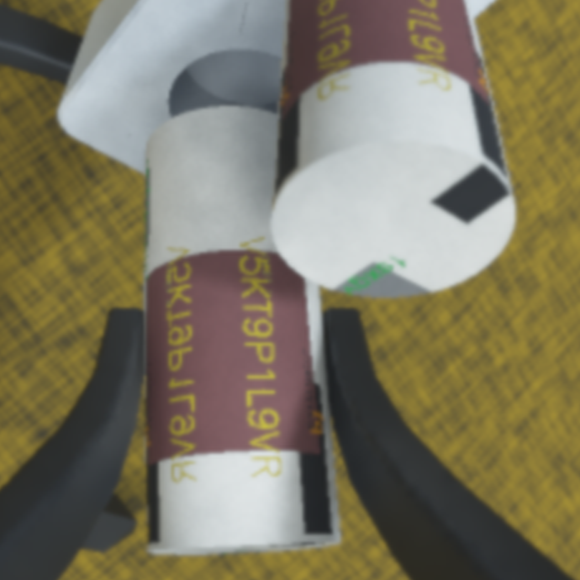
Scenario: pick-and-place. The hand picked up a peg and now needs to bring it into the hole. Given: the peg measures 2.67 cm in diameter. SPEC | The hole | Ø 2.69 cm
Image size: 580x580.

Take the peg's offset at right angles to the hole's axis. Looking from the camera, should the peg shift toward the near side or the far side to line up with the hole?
Near side
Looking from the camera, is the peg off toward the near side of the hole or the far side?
Far side
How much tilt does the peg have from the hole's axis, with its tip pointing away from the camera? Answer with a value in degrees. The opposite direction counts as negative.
-13
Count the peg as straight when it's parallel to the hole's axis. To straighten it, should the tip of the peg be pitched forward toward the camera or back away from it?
The tip should be pitched back away from the camera.
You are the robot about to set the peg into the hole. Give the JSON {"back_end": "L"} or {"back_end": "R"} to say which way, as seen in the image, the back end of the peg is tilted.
{"back_end": "R"}
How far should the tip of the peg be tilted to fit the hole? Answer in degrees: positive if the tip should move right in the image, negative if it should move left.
+8°
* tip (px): (225, 150)
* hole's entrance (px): (244, 109)
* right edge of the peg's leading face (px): (303, 150)
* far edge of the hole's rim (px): (237, 162)
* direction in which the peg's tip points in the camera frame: [-0.05, -0.85, 0.52]
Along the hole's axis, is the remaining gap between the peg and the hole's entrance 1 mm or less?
no
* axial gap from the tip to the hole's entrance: 9 mm
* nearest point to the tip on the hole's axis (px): (240, 147)
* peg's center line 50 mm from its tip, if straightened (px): (191, 425)
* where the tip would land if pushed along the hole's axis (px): (230, 112)
